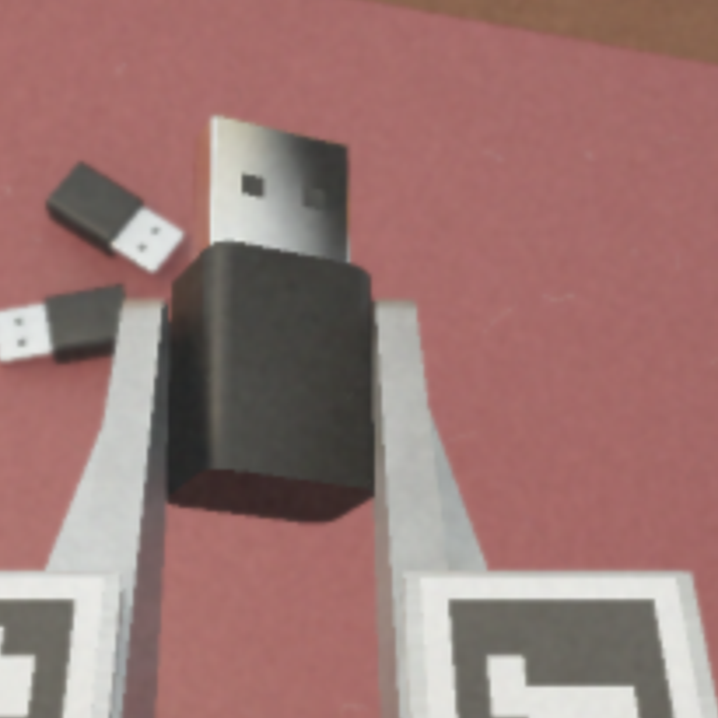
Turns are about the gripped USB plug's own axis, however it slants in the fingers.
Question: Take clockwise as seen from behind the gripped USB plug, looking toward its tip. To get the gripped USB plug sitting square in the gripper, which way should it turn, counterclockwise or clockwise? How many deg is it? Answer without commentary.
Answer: counterclockwise, 25 degrees
